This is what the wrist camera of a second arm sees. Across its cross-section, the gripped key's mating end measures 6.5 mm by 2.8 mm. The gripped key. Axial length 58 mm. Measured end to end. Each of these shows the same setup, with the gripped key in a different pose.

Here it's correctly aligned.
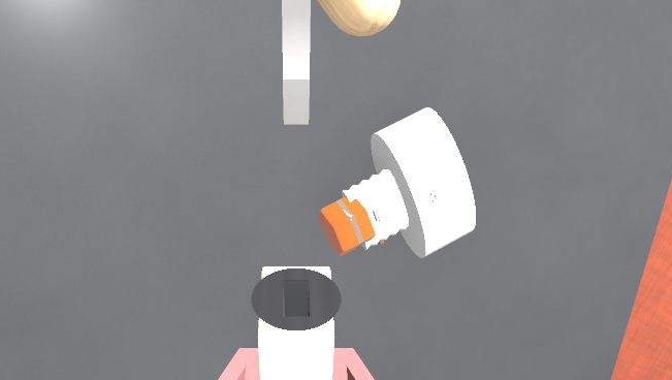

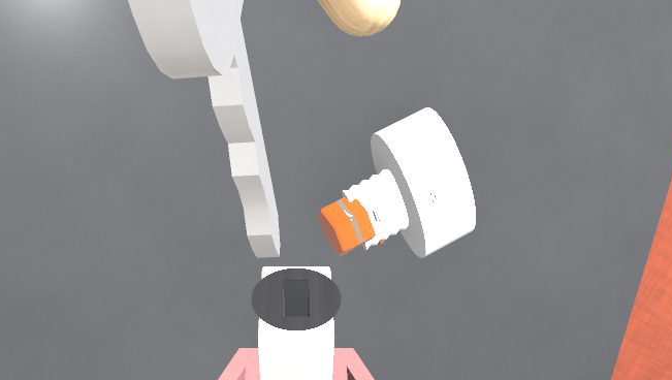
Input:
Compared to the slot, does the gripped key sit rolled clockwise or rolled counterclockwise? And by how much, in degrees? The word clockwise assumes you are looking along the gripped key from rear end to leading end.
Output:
clockwise, 2.6°
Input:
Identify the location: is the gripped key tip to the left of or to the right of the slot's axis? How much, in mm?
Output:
left, 3.5 mm
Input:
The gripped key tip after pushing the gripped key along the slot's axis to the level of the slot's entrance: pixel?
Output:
[270, 318]
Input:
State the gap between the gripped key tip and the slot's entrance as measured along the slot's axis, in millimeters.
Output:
11.7 mm

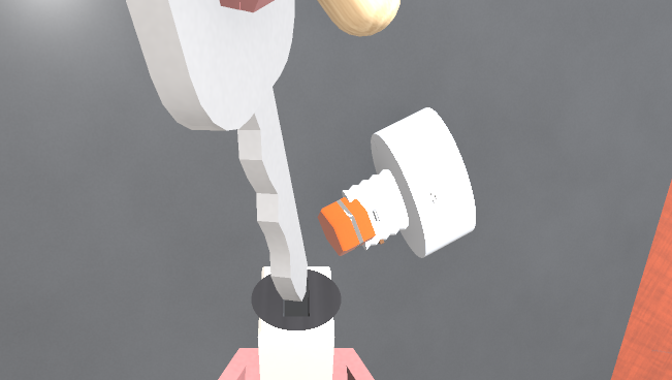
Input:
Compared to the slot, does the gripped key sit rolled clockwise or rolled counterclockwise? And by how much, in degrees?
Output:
clockwise, 17.8°
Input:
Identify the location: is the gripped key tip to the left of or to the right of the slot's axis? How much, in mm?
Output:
left, 0.2 mm
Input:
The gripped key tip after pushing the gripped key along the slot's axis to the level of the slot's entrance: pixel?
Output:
[294, 297]
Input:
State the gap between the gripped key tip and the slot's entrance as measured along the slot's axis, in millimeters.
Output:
0.4 mm

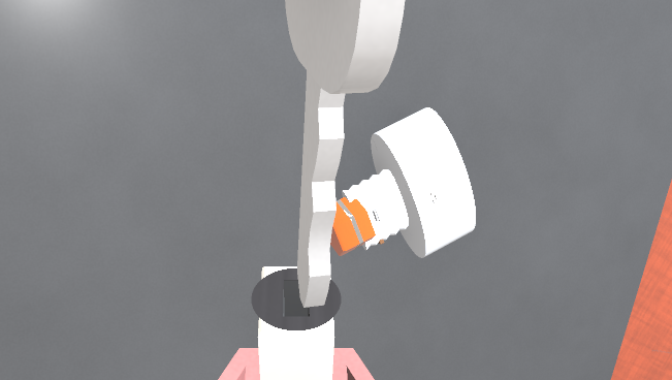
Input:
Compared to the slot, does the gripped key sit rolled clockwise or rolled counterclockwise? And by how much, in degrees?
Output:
counterclockwise, 13.5°
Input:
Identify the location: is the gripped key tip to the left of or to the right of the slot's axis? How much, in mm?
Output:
right, 2.2 mm
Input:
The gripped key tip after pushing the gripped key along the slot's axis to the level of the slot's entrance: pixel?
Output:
[311, 316]
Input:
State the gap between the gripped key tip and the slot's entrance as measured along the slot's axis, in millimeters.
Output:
2.7 mm

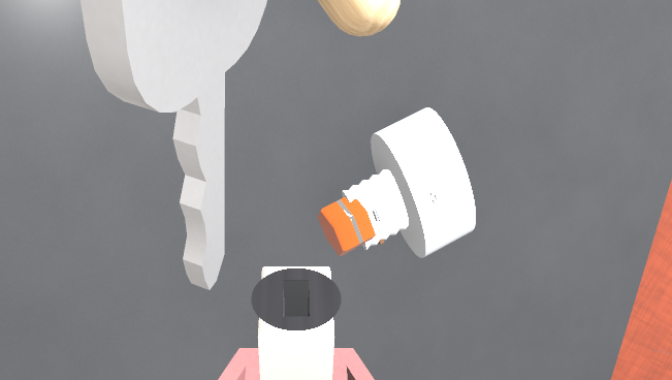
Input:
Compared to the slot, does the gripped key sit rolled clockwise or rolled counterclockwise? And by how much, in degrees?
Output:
clockwise, 22.8°
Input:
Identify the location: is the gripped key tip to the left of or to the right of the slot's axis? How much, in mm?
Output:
left, 12.4 mm
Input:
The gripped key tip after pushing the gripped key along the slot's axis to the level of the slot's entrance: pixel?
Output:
[206, 299]
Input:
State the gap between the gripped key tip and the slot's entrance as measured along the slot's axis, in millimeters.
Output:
3.3 mm

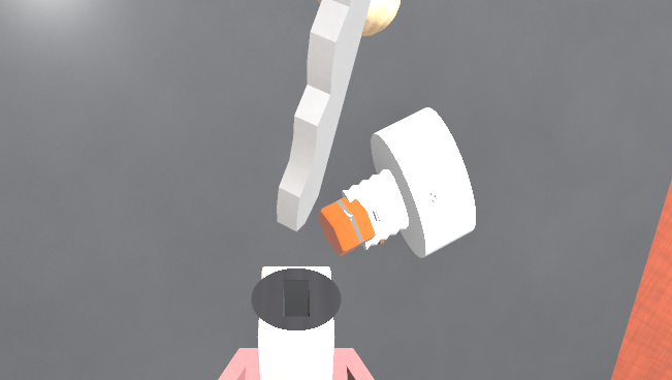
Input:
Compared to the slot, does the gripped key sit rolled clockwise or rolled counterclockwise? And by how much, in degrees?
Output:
clockwise, 29.2°
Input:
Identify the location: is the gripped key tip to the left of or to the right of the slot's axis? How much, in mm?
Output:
left, 0.7 mm
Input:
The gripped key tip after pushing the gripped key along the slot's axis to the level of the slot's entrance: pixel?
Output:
[291, 310]
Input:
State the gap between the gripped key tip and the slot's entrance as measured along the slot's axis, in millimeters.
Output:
14.9 mm

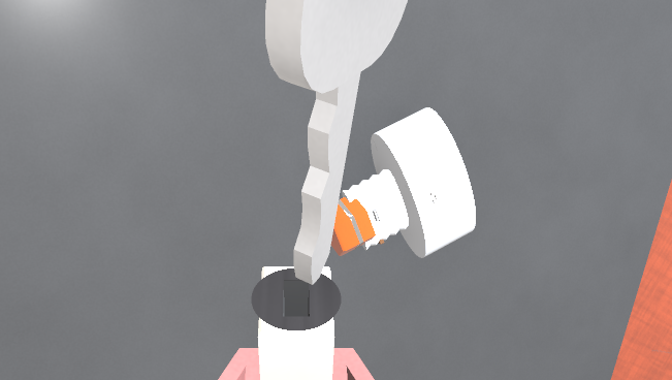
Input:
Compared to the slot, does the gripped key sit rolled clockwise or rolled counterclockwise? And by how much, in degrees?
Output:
clockwise, 30.3°
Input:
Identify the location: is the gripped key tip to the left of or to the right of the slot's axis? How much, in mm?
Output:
right, 1.5 mm
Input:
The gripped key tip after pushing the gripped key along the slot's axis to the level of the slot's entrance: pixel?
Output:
[307, 282]
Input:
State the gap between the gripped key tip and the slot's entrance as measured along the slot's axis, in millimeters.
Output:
0.9 mm

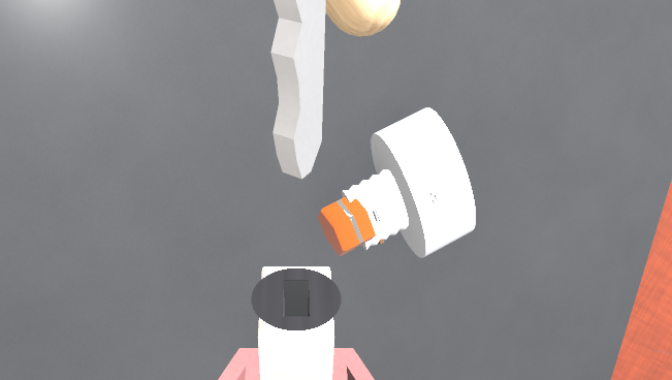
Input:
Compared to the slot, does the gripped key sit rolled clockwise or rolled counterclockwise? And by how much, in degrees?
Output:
clockwise, 33.3°
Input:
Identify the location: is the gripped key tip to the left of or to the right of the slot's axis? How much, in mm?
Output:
right, 0.1 mm
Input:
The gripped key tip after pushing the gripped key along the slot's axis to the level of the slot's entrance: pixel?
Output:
[296, 298]
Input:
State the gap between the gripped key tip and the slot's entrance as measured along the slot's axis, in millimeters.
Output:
20.6 mm
